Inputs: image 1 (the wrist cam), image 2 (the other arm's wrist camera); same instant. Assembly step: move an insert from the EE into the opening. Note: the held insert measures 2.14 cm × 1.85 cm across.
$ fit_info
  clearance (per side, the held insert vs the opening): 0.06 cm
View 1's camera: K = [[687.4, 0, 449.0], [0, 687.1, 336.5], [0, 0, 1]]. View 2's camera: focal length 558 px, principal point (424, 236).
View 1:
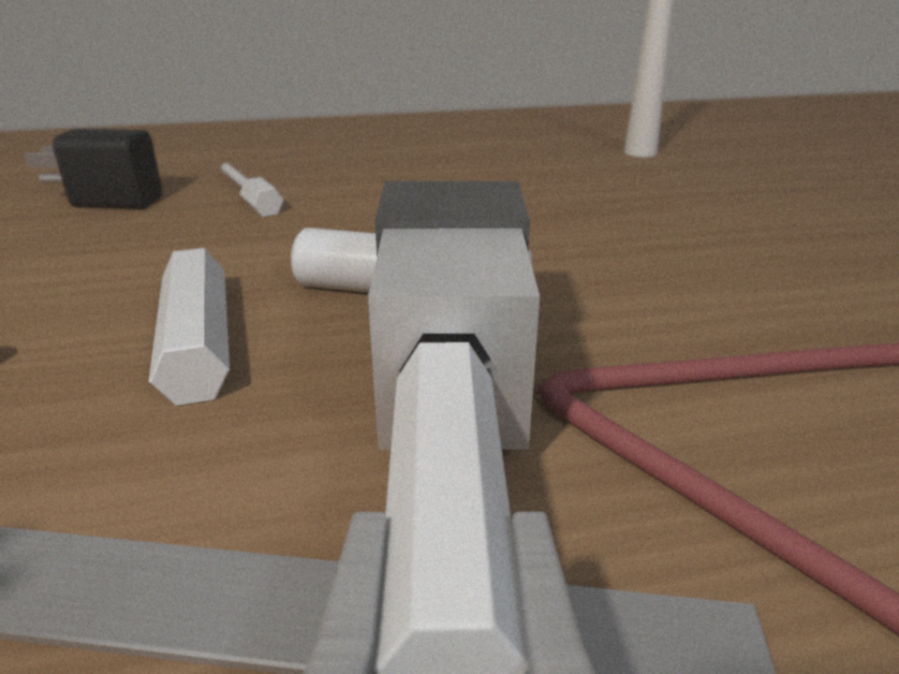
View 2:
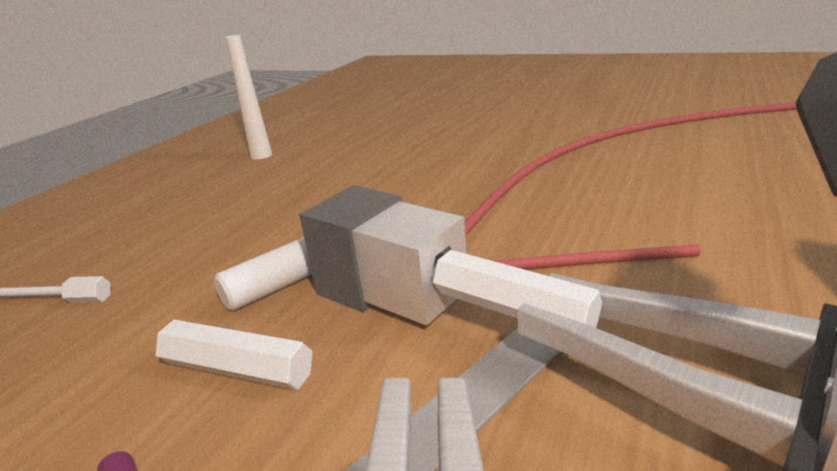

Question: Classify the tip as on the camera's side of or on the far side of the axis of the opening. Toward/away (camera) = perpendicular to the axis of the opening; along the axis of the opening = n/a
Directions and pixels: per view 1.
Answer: Far side
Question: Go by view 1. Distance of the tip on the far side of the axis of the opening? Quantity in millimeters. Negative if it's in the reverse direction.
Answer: 0.7
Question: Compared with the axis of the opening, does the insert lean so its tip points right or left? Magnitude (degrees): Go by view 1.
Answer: 1 degree left
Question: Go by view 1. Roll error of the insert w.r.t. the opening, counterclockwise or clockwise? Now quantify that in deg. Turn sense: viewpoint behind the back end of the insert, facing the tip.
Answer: 0 degrees
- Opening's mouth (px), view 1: (448, 371)
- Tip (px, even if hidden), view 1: (444, 376)
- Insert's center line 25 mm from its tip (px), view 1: (446, 446)
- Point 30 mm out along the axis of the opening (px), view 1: (449, 456)
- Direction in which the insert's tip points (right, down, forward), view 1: [-0.02, -0.49, 0.87]
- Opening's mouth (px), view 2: (444, 268)
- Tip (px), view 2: (444, 271)
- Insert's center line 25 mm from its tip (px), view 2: (490, 284)
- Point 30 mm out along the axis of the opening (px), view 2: (498, 285)
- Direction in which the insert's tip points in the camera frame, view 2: [-0.81, -0.21, 0.55]
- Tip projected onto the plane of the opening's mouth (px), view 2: (442, 270)
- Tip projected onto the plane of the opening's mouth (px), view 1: (444, 374)
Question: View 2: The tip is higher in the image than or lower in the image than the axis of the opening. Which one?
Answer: Lower
